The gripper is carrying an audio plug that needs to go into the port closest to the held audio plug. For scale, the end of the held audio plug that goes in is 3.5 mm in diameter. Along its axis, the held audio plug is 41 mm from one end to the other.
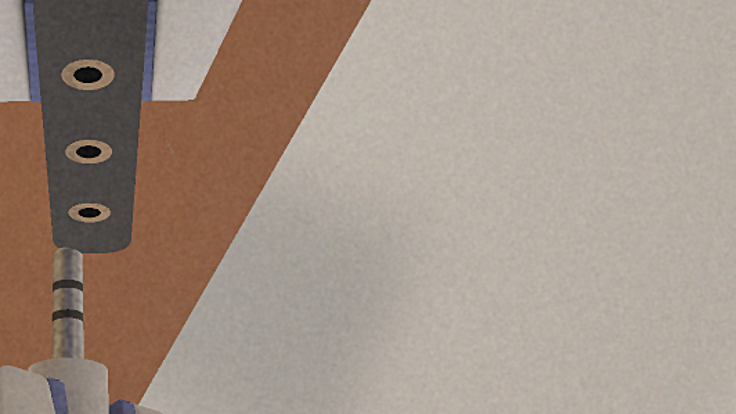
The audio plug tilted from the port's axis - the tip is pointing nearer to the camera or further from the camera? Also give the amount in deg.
nearer, 0.8°
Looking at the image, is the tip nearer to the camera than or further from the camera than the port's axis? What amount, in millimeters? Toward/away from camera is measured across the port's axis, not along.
nearer, 5.1 mm
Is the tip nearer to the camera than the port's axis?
yes
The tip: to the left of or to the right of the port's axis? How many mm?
left, 2.5 mm
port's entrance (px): x=87, y=74
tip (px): x=67, y=251
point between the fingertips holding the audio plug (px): x=75, y=398
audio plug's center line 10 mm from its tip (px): x=67, y=334
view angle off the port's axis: 54.8°
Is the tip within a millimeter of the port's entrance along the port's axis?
no
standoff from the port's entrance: 29.1 mm
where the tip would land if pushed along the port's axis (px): x=69, y=52
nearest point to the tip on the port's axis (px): x=88, y=269
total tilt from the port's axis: 1.0°
